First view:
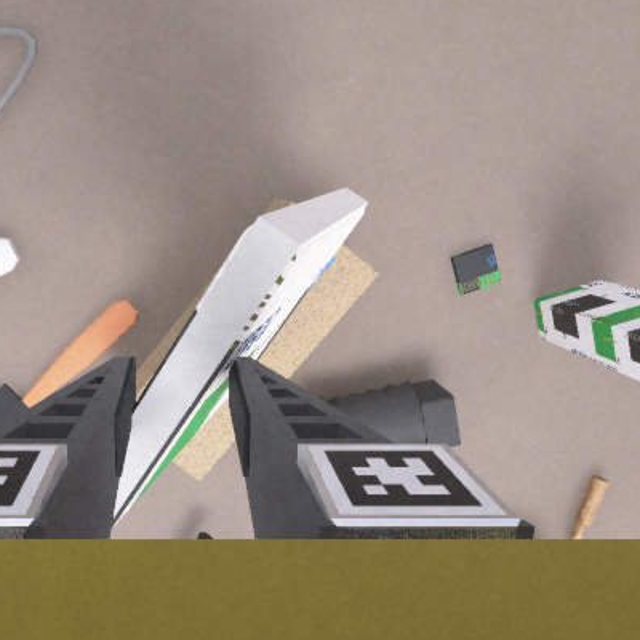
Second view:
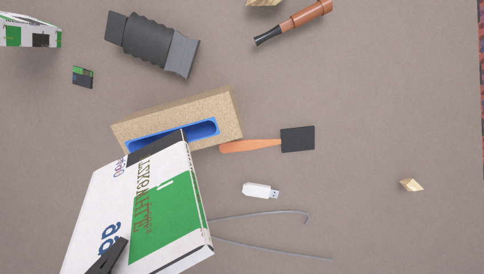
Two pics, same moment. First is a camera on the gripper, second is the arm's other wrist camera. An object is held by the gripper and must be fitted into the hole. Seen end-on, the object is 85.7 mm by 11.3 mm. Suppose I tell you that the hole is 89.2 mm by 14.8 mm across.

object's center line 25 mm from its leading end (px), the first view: (273, 306)
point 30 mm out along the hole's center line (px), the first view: (254, 351)
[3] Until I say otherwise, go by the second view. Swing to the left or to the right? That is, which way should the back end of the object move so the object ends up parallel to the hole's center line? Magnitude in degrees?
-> left, 19 degrees
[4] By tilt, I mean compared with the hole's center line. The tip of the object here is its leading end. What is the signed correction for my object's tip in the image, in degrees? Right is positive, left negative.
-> 19°
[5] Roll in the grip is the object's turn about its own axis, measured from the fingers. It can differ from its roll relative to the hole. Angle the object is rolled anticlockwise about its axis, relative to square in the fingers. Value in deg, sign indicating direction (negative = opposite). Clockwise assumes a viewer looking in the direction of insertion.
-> -32
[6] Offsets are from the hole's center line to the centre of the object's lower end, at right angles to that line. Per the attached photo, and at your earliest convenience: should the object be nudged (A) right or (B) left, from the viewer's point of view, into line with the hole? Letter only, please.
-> A
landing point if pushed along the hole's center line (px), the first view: (282, 284)
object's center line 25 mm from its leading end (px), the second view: (140, 170)
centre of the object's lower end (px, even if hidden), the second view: (141, 153)
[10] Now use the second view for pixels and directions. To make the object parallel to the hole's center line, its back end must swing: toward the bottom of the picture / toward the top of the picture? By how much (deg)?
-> up, 11 degrees
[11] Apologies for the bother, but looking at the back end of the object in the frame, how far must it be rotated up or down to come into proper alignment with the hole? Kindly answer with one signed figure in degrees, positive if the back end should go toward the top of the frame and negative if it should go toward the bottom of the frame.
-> +11°
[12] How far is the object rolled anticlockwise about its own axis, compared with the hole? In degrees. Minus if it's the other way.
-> +6
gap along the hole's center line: 17.2 mm
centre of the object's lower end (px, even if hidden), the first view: (289, 292)
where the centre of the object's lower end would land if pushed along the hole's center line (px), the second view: (149, 145)
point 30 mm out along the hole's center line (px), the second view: (161, 151)
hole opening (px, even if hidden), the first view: (246, 332)
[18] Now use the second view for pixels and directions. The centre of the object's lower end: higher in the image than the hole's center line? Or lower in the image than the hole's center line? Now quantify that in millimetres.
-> lower, 7.9 mm
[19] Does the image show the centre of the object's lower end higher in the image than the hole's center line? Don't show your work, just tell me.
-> no
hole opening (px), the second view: (171, 138)
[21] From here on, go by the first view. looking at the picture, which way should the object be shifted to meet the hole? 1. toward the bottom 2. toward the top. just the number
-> 1
